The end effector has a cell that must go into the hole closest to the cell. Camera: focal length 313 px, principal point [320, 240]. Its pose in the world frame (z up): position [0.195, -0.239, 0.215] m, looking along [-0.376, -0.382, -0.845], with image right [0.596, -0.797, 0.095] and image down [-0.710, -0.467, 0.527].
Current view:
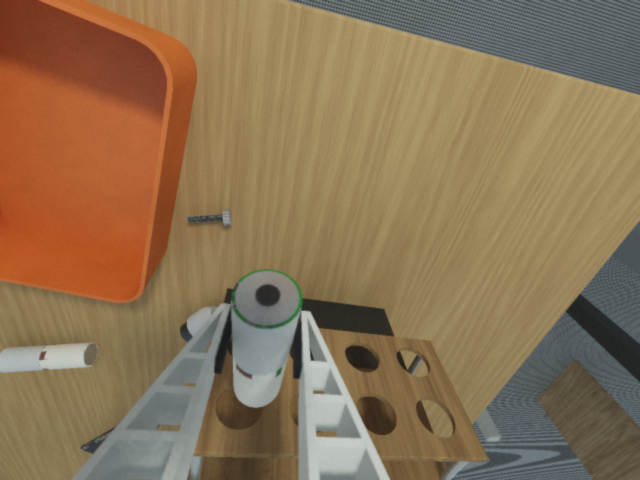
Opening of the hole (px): [240, 405]
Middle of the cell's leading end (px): [257, 382]
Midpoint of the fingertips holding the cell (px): [265, 313]
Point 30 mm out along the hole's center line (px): [249, 365]
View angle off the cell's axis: 19.5 degrees
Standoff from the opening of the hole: 18 mm
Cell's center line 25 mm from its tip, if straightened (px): [267, 345]
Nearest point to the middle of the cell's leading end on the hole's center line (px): [245, 382]
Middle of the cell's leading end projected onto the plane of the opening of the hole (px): [251, 405]

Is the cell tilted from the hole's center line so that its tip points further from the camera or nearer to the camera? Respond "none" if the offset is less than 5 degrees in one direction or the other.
Further

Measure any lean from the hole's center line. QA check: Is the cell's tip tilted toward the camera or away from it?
The tip is tilted 15.0° away from the camera.

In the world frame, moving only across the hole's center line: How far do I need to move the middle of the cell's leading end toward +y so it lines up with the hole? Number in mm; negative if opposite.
5

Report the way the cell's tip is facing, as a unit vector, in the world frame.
[-0.86, -0.44, -0.25]

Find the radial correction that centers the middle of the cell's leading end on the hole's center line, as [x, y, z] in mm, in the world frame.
[-2.0, 5.1, 0.4]

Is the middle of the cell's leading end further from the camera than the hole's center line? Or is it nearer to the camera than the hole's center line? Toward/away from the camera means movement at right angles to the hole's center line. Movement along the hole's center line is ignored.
Further

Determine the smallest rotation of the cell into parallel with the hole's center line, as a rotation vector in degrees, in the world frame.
[-5, 13, -5]
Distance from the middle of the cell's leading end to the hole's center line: 5 mm
